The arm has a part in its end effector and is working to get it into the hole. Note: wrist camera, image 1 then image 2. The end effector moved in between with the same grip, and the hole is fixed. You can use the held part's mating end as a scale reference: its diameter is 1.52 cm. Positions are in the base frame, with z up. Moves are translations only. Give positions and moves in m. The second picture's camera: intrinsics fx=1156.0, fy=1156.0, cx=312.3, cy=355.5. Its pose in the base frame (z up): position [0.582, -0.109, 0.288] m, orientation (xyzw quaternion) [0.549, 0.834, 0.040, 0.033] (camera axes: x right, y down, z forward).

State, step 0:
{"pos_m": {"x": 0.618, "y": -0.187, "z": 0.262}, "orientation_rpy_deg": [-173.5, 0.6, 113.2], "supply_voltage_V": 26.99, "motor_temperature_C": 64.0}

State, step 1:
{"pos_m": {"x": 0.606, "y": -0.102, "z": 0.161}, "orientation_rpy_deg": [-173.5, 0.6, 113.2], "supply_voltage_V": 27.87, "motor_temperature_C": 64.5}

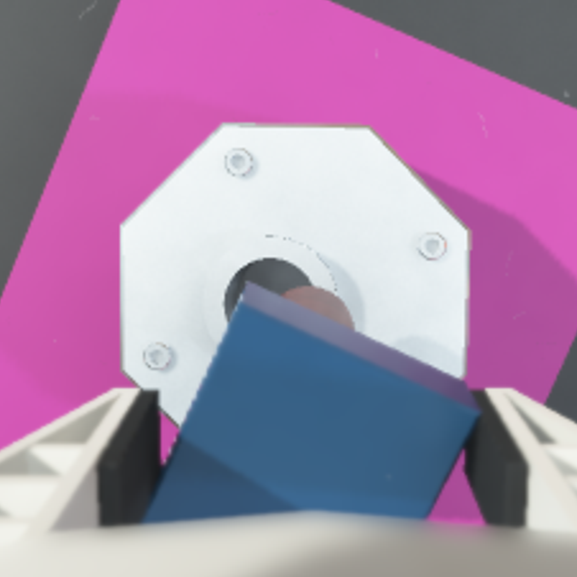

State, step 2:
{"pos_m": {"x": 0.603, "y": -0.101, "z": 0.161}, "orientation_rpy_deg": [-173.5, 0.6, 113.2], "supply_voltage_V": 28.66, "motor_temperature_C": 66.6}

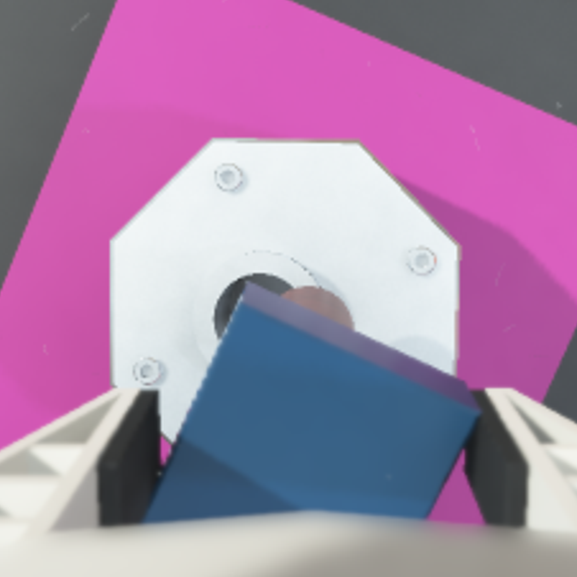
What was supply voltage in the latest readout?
28.66 V

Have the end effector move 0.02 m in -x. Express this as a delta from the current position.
{"x": -0.020, "y": 0.000, "z": 0.000}
